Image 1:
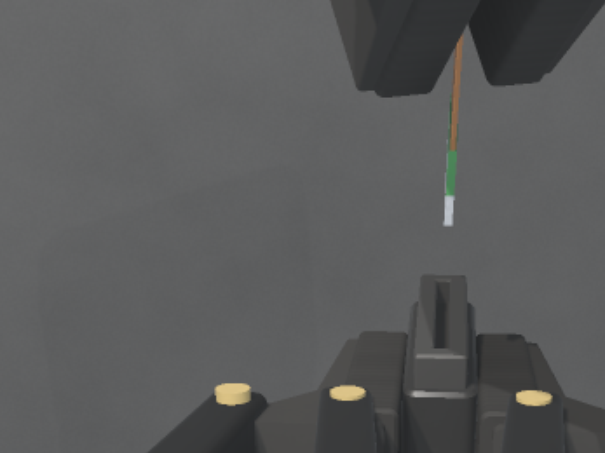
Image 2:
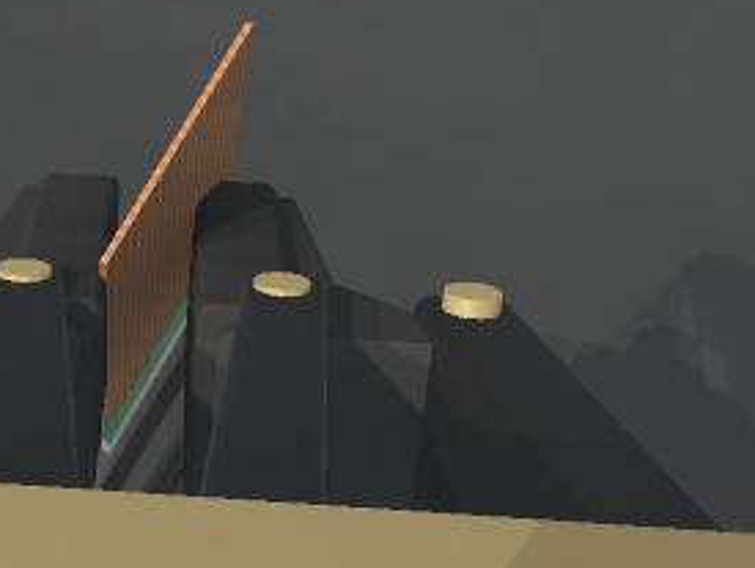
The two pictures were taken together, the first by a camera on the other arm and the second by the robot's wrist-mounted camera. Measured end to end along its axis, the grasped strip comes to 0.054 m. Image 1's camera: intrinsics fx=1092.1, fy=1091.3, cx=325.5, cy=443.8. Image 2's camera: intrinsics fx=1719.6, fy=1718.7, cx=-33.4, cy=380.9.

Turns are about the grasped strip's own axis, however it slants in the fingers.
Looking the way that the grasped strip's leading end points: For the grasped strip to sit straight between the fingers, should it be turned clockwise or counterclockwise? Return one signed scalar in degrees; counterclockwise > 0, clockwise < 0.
26
